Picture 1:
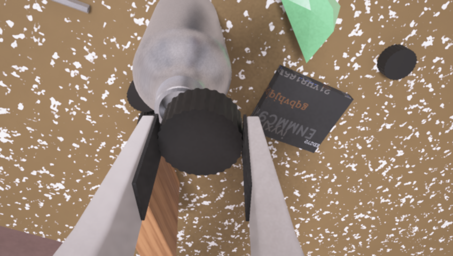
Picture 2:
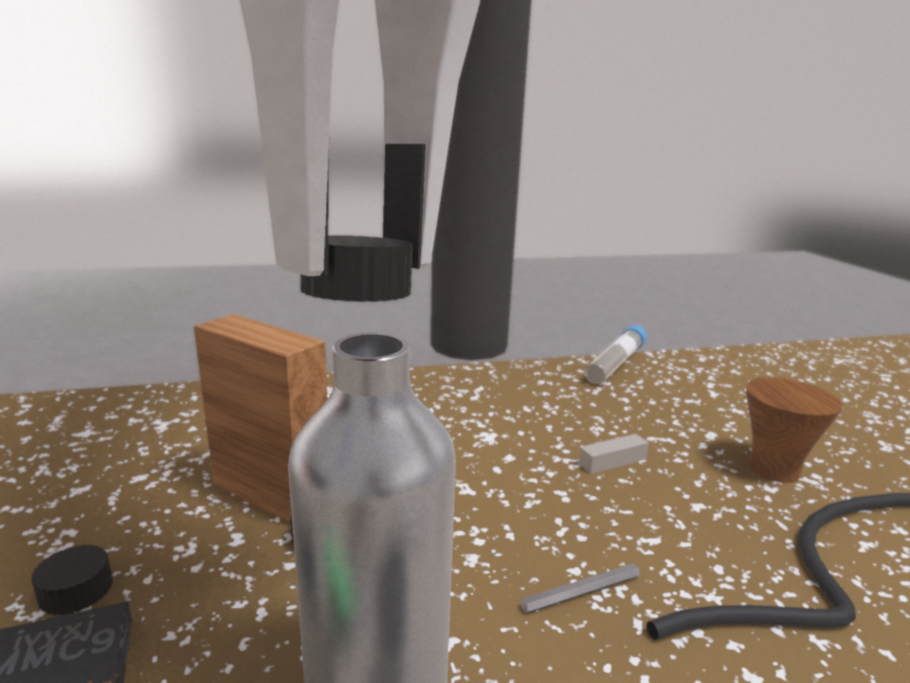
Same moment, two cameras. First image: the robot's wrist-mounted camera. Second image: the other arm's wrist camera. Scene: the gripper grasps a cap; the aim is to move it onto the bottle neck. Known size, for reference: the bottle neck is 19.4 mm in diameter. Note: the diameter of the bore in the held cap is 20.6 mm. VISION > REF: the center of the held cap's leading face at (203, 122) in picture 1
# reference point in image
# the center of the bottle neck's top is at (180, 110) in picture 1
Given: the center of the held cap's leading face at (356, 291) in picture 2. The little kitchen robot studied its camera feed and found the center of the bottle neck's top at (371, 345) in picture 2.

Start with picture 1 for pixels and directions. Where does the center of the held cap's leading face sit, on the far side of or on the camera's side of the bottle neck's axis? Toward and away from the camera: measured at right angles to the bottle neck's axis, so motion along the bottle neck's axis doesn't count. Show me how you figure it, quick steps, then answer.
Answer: Picture 1: leading end at (203, 122), bottle neck at (180, 110)
Picture 2: leading end at (356, 291), bottle neck at (371, 345)
Let g be the gap along the axis, d the offset away from picture 1's camera, and s the offset to the right in picture 1
s ≈ 7.6 mm
In picture 1 it looks 3.2 mm out along the axis: 0.5 g + 0.86 d - 0.06 s = 3.2
In picture 2 it looks 12.3 mm out along the axis: 0.93 g + 0.3 d - 0.2 s = 12.3
Solving: g = 16.6 mm, d = -5.4 mm
Final answer: Camera's side

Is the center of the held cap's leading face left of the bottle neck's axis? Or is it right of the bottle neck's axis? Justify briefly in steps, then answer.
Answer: Leading end at (203, 122), bottle neck at (180, 110)
Gap along the axis ≈ 16.6 mm
Pushed straight on, it lands at (201, 98)
Its miss has a component of 20.9 px right
Scale that way ≈ 2.75 px/mm
Offset = 20.9 / 2.75 = 7.6 mm
Final answer: Right

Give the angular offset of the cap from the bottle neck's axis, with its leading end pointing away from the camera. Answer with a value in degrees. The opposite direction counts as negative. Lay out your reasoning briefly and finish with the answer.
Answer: Leading end at (203, 122)
10 mm back along its center line: (200, 141)
If it were straight, that would be at (204, 140)
The difference has a component of 1.8 px away from the camera
At about 2.78 px/mm, that's 1.8 / 2.78 = 0.6 mm
Its rear end leans asin(0.6 / 10) = 3° that way, so its leading end points towards the camera
Final answer: -3
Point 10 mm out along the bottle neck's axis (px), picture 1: (179, 124)
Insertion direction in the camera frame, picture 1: [-0.09, -0.55, 0.83]
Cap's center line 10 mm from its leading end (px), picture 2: (357, 247)
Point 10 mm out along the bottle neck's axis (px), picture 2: (370, 307)
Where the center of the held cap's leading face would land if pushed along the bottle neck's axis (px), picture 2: (357, 358)

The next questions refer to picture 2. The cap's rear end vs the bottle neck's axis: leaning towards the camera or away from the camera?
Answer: Away

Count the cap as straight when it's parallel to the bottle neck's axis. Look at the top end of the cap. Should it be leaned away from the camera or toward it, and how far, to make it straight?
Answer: Toward the camera, 6 degrees
